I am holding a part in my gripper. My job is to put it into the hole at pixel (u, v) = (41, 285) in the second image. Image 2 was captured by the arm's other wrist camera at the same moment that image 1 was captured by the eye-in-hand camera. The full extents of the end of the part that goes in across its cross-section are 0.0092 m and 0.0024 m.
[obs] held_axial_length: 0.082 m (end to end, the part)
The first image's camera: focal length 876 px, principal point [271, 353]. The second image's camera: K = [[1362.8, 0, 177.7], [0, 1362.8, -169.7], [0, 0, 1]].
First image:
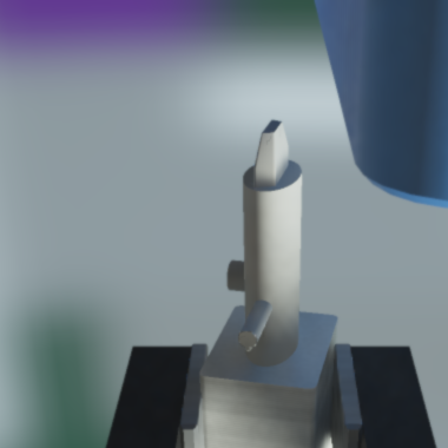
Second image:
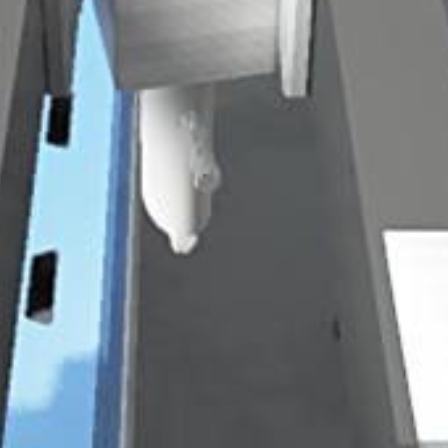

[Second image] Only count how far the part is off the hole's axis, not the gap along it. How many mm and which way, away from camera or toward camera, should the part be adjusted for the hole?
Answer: 1.9 mm toward the camera.
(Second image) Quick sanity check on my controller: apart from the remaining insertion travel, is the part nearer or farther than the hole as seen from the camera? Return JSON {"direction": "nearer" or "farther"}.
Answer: {"direction": "farther"}
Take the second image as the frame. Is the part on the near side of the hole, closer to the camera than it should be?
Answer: No
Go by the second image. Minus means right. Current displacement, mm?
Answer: -14.0 mm
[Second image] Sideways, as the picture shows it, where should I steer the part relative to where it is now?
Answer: Further left
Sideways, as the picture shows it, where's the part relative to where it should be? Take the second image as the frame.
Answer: Too far right
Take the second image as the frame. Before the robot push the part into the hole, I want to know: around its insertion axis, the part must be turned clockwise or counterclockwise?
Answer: Clockwise
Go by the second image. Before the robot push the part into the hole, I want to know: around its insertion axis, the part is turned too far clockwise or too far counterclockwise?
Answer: Too far counterclockwise
